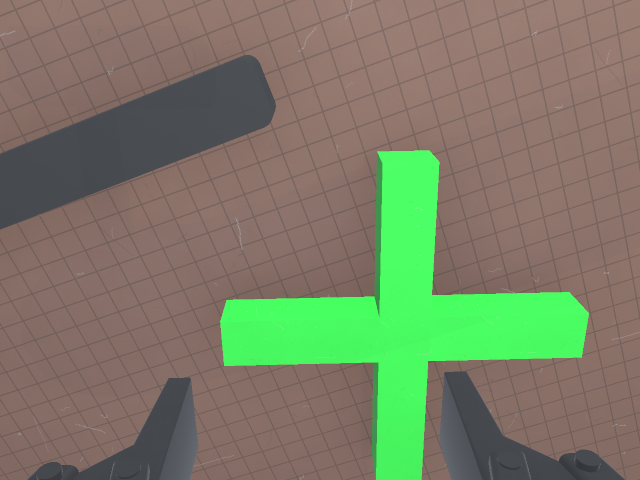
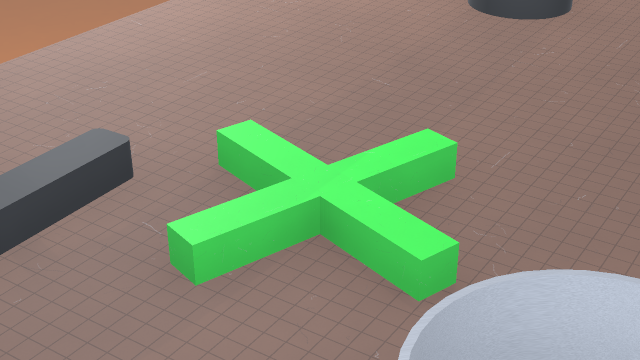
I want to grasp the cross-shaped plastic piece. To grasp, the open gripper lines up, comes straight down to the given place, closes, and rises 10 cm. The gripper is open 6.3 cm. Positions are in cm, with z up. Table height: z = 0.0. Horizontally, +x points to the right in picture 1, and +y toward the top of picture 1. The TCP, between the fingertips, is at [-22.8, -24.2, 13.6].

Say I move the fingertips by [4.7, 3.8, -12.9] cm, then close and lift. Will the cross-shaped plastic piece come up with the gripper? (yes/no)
yes

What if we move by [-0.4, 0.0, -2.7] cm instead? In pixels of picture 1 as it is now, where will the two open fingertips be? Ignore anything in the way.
[198, 355] and [409, 351]

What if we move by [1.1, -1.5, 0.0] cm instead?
[240, 460] and [478, 454]
